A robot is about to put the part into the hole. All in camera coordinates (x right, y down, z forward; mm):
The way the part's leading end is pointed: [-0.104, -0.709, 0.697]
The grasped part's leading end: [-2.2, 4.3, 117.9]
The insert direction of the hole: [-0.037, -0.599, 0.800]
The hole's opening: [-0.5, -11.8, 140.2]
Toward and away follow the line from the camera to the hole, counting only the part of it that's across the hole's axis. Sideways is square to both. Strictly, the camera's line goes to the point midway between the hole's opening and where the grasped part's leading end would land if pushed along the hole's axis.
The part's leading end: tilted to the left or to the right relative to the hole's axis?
Left
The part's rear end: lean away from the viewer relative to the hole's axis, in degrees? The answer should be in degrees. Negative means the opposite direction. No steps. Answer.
9
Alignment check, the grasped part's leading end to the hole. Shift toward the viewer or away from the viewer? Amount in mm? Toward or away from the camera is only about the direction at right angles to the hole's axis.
Away, 0.5 mm
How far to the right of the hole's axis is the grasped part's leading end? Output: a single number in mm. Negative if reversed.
-2.7
